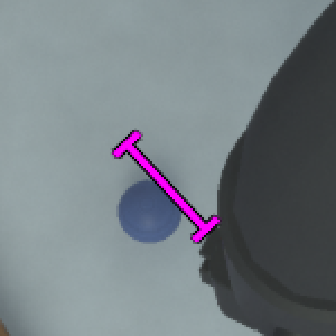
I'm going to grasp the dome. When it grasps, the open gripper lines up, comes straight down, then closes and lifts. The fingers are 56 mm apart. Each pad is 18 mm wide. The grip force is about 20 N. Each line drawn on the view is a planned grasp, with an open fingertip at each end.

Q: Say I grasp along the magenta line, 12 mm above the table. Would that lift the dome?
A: No
